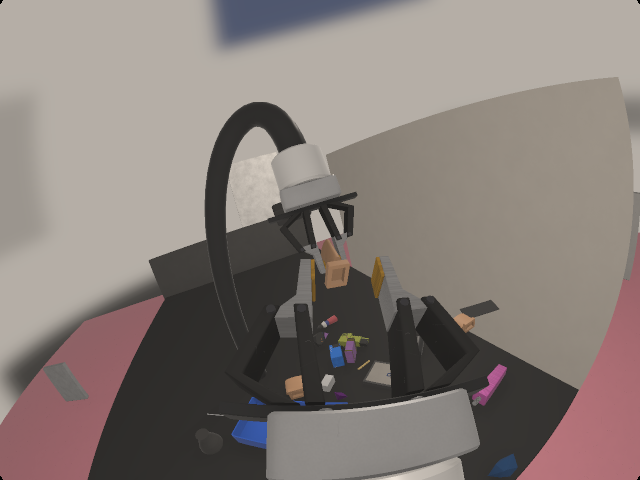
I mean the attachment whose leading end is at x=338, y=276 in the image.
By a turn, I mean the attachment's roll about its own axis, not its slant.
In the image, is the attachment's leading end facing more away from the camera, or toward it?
Toward
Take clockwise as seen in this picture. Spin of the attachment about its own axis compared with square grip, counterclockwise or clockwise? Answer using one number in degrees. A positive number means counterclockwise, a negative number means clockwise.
-13
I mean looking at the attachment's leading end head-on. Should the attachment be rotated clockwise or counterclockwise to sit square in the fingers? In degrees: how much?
13° counterclockwise
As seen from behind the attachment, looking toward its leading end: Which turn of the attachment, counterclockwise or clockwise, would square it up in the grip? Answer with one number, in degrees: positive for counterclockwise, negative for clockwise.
-13
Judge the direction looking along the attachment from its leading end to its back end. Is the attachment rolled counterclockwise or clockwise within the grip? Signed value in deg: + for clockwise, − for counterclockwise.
+13
